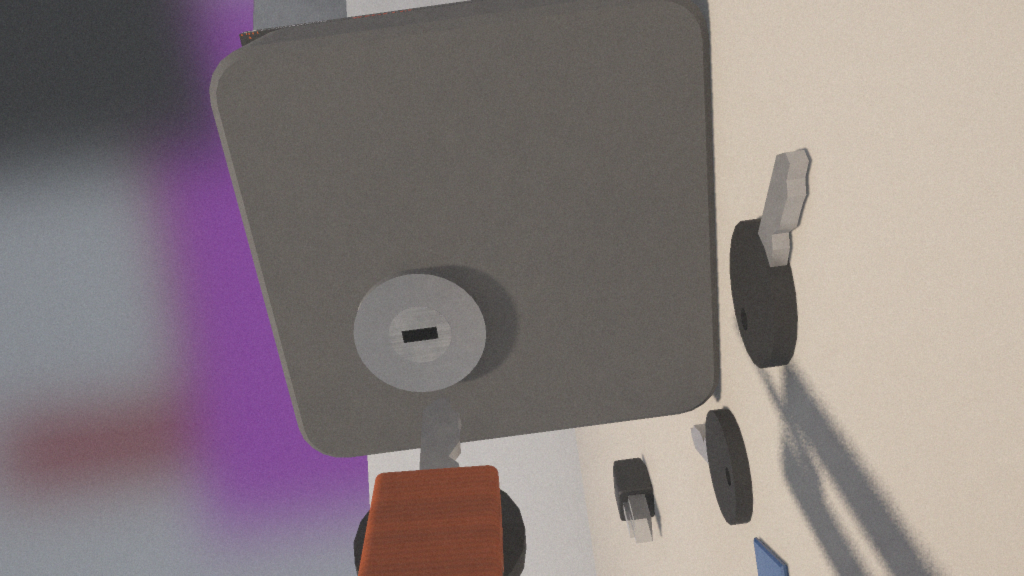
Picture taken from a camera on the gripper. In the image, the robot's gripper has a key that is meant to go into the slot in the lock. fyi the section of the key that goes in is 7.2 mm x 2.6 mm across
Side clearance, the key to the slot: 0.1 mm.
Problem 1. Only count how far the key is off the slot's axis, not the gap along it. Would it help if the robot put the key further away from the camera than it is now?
Yes
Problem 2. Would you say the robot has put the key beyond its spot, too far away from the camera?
No
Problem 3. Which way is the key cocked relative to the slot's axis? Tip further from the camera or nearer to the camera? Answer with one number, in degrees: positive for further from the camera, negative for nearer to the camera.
-7
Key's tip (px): (444, 403)
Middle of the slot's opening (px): (420, 334)
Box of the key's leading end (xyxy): [437, 397, 450, 409]
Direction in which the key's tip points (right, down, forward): [-0.05, -0.51, 0.86]
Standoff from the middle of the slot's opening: 28.8 mm
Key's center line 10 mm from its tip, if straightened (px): (442, 435)
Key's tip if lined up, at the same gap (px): (410, 407)
